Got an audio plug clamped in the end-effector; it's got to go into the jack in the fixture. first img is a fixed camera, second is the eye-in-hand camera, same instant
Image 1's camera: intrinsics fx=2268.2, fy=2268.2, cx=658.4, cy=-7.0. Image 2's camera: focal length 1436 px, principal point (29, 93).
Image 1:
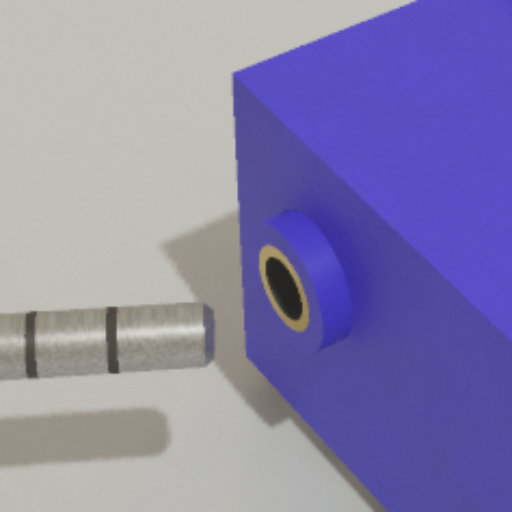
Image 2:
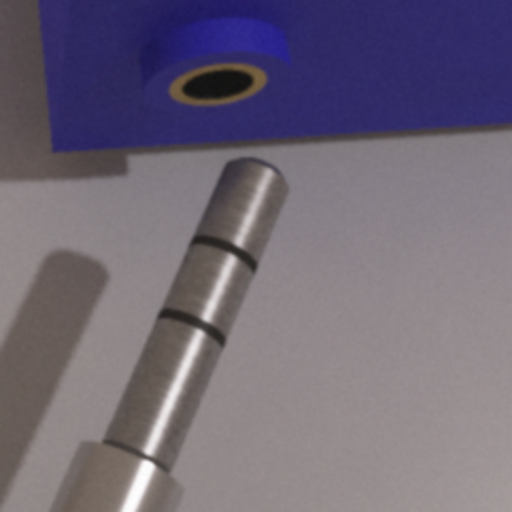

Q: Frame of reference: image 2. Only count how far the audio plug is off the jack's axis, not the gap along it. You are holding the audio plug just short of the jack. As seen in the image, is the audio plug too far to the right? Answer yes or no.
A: Yes
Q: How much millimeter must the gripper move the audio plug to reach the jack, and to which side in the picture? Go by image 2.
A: 3 mm to the left
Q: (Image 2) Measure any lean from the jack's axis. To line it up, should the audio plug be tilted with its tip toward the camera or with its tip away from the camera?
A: Tilt it 8° with its tip toward the camera.
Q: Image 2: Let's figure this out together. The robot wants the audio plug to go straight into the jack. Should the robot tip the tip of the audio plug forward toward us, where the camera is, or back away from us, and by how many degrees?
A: Forward toward us, 8 degrees.
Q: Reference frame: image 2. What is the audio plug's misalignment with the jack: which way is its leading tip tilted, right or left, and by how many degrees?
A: Right, 29 degrees
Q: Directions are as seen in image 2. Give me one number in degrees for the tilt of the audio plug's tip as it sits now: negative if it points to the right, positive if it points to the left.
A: -29°
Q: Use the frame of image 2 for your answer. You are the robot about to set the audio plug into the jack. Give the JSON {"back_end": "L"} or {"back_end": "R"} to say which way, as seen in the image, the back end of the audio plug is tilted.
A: {"back_end": "L"}
